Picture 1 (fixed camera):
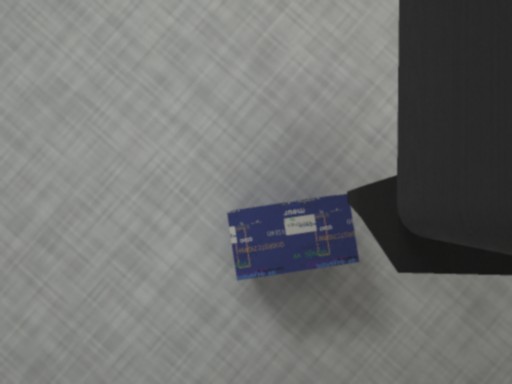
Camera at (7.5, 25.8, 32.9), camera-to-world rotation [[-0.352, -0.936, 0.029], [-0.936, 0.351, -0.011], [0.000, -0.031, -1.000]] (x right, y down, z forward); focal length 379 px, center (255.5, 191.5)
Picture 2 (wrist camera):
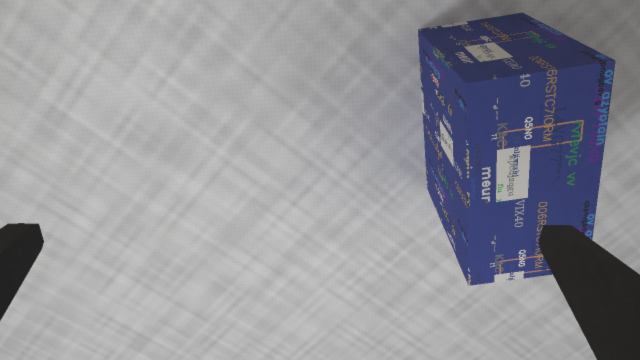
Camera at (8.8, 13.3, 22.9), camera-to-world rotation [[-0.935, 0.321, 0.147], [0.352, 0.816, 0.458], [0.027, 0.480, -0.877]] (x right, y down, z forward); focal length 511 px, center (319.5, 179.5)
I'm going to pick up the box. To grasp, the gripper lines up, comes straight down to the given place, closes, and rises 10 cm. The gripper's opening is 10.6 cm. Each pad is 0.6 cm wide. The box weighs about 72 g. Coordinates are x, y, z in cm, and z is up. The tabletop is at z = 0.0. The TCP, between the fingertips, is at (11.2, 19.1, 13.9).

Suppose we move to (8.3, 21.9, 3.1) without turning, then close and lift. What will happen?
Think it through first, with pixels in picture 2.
Open fingertips: (261, 114) and (516, 117)
Their height above the table: 3.1 cm
Way in: a finger hits the box at (565, 159).
Answer: A finger hits the box on the way in.

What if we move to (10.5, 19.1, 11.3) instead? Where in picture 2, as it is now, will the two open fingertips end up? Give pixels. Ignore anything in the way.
(112, 165) and (528, 167)

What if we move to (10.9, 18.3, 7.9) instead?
(125, 98) and (470, 102)

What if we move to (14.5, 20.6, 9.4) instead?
(46, 219) and (386, 220)

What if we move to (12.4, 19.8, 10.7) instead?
(74, 199) and (457, 201)

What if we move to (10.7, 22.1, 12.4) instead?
(155, 282) and (555, 282)

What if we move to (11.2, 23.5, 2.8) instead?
(216, 166) and (455, 168)
